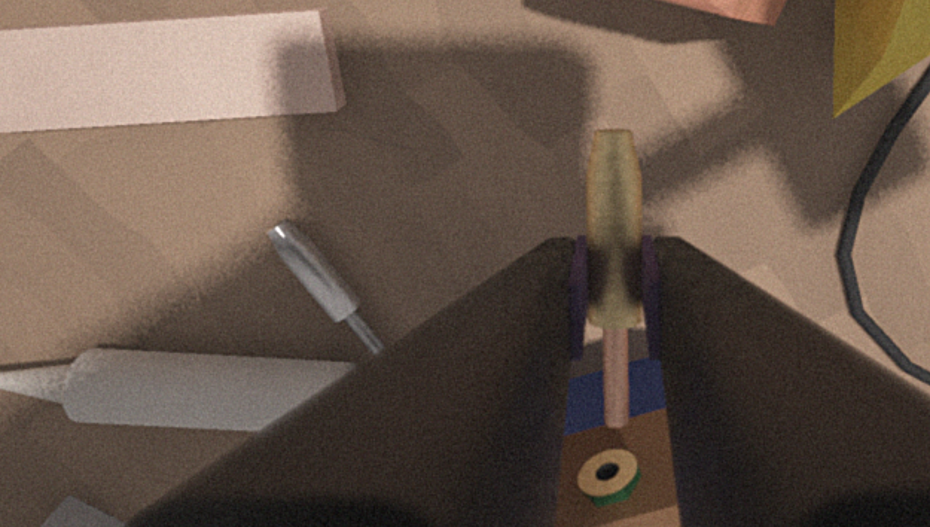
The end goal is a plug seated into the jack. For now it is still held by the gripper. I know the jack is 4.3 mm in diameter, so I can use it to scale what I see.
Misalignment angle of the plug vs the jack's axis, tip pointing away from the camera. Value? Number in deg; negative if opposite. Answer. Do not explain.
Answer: -7
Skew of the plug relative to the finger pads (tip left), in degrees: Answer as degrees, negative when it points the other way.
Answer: 0
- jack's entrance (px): (607, 471)
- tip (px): (616, 424)
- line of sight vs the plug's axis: 63°
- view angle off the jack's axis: 51°
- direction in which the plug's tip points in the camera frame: [0.01, 0.98, 0.18]
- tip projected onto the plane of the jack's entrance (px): (630, 461)
